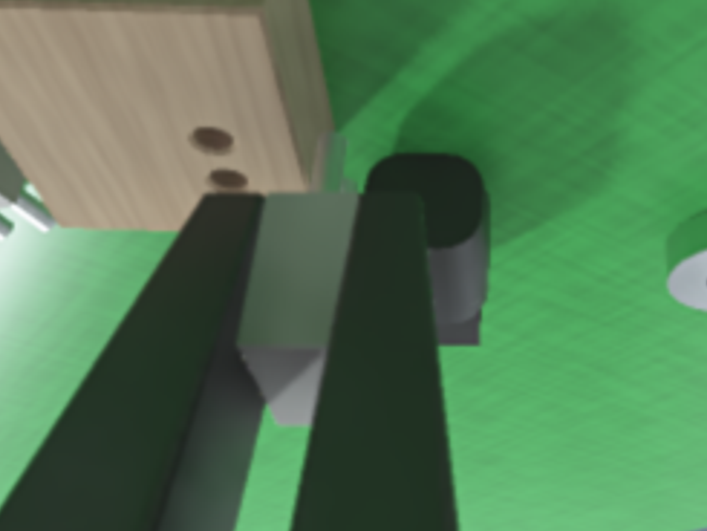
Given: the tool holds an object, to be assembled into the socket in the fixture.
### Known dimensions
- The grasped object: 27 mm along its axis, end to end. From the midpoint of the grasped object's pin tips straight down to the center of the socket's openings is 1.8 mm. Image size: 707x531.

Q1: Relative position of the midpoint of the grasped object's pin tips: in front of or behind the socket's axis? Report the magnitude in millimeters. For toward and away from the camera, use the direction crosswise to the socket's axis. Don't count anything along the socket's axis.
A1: in front, 6.4 mm

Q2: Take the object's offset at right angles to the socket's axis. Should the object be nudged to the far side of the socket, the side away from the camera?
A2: Yes

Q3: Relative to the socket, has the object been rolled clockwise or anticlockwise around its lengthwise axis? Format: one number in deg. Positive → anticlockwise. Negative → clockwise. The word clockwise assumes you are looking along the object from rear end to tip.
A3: 2.5

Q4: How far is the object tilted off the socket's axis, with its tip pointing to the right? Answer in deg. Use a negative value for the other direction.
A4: 0.7

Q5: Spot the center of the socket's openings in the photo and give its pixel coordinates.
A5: (220, 162)

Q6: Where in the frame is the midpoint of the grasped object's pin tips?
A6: (338, 163)

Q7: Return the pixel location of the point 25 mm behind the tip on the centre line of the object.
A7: (308, 367)

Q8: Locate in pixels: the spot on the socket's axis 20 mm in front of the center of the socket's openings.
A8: (185, 320)

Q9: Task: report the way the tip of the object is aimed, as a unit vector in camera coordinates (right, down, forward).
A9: [0.00, -0.80, 0.60]
